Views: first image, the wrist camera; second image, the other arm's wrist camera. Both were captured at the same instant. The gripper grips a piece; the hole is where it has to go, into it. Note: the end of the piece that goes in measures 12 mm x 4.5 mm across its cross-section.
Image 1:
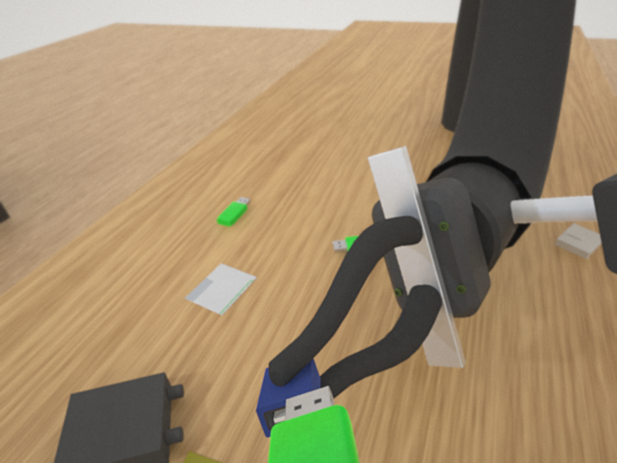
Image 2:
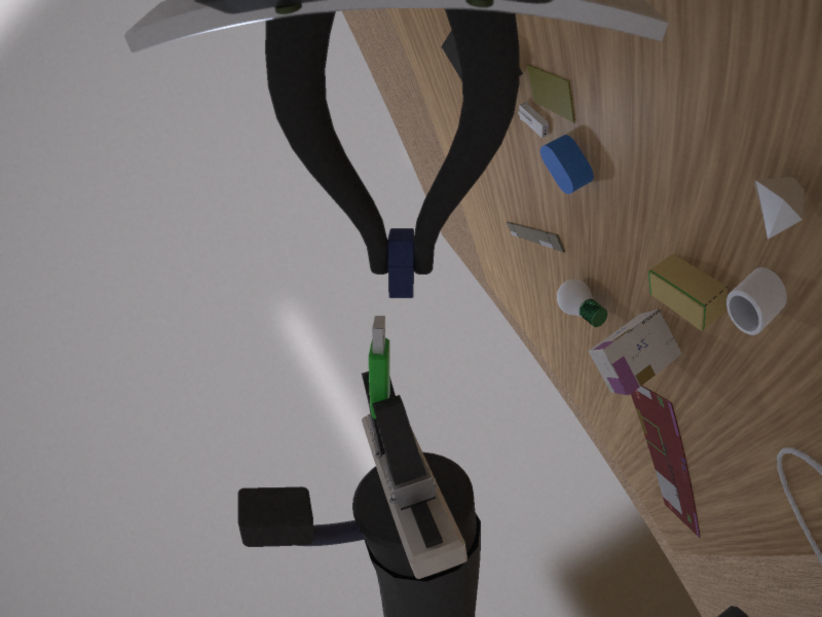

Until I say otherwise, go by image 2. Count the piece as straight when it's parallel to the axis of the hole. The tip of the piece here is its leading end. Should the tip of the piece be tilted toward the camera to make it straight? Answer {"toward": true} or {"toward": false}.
{"toward": true}
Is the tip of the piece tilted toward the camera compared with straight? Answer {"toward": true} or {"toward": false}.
{"toward": false}
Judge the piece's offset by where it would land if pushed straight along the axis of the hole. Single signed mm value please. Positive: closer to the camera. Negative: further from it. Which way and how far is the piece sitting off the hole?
9.1
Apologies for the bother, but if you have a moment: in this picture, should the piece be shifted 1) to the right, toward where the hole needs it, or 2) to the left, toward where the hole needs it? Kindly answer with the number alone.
1
